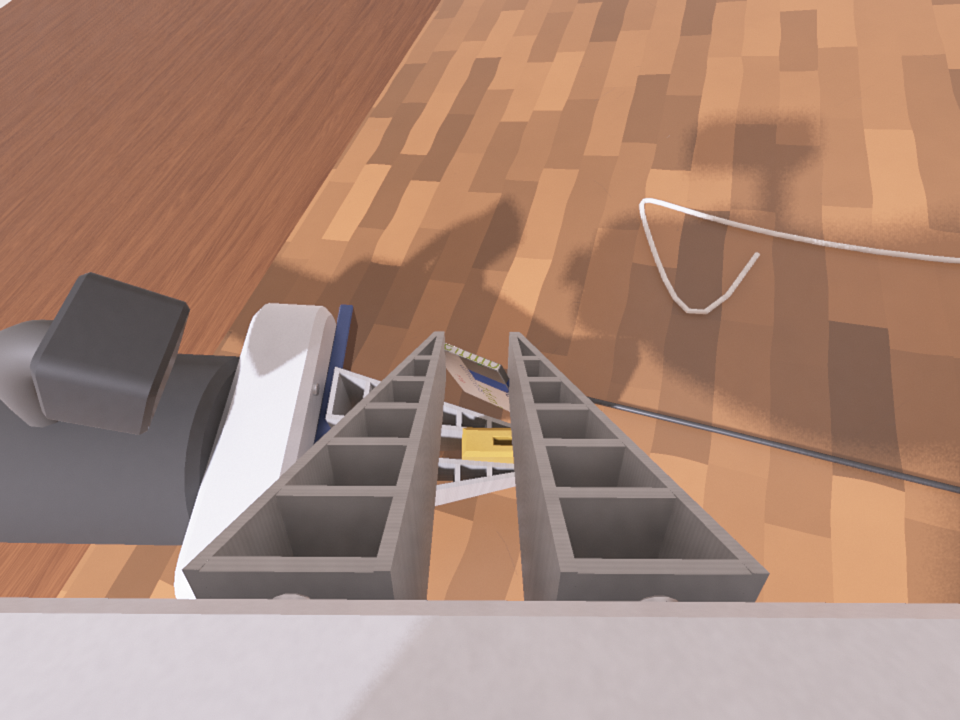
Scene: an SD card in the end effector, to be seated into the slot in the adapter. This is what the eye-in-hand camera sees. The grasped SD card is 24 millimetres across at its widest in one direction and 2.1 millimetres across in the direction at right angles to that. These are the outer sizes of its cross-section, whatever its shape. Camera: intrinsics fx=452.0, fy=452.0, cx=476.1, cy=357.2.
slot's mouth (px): (526, 441)
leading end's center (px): (495, 402)
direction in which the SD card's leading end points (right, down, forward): [0.31, 0.49, 0.81]
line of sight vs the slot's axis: 20°
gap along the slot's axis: 28.5 mm
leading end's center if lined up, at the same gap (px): (535, 411)
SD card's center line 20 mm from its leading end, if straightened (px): (498, 373)
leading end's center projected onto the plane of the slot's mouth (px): (492, 433)
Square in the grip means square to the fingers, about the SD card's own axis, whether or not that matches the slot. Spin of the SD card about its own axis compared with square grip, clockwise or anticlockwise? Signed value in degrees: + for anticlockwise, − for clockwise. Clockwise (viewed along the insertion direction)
-32
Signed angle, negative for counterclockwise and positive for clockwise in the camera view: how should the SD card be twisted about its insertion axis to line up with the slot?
-31°
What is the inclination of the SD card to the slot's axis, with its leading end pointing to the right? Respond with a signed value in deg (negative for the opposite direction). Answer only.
+18
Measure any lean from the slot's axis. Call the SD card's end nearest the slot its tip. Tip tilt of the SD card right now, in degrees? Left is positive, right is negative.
-18°
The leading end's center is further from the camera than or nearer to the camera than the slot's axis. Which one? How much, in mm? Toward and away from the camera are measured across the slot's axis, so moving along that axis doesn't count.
0.4 mm further
